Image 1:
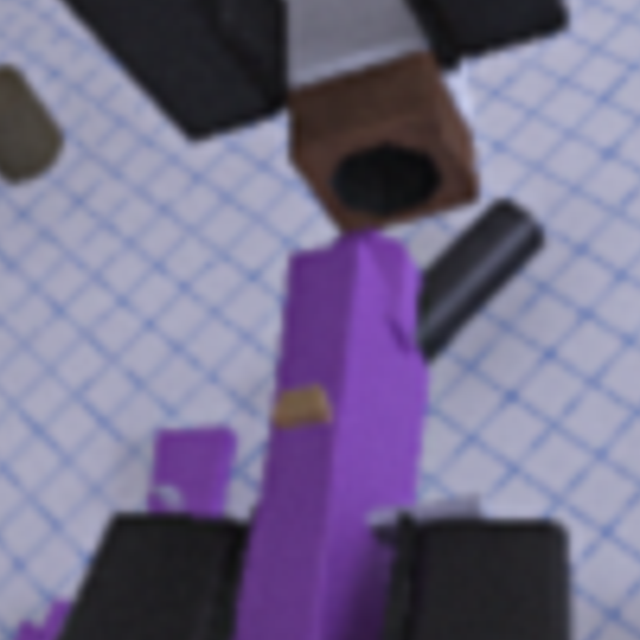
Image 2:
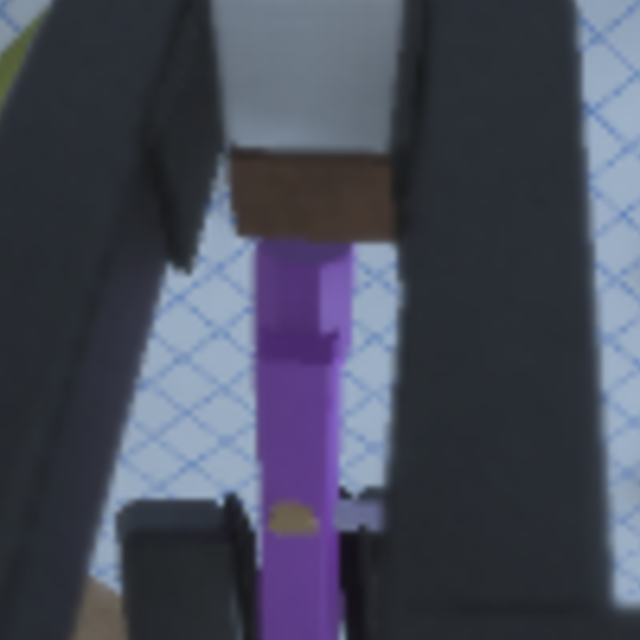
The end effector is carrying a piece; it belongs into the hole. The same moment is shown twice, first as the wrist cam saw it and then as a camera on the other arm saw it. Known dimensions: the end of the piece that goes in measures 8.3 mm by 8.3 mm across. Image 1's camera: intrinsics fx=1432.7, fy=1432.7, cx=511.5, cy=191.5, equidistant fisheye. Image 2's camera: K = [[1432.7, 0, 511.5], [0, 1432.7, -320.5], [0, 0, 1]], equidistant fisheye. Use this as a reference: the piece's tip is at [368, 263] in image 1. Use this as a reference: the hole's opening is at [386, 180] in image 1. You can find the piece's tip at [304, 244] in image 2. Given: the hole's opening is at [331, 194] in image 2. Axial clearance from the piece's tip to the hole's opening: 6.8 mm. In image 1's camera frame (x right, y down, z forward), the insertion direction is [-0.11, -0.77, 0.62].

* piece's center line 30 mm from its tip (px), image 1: [336, 546]
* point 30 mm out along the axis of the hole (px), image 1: [408, 479]
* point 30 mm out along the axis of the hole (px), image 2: [352, 451]
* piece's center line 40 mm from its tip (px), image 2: [302, 597]
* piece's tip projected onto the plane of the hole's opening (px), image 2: [299, 179]
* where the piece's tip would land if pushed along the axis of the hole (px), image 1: [365, 203]
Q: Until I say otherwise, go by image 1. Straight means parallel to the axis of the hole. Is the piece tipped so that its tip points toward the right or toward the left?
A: Its tip points toward the right.
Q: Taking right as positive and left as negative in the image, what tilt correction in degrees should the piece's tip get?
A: -6.9°
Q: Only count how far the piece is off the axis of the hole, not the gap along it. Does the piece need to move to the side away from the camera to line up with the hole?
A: No
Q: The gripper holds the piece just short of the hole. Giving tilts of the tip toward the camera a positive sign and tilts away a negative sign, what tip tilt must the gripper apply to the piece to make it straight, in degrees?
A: +9.3°
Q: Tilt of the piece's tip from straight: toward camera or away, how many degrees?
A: Away, 9.3°
